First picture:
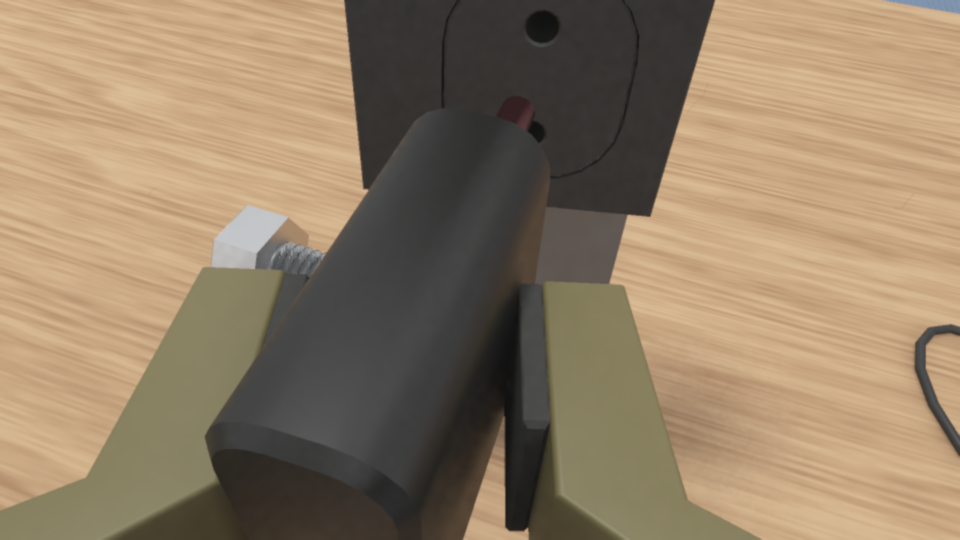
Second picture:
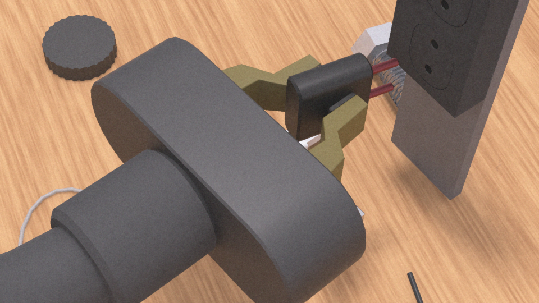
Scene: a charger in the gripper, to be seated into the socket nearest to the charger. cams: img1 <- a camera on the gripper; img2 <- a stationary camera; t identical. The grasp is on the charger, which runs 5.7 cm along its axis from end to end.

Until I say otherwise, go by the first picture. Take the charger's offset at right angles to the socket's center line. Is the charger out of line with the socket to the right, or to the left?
left
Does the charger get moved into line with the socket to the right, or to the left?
right
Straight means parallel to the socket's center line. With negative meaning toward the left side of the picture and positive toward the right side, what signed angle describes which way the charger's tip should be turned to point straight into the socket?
-12°
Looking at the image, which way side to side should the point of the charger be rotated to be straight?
Left
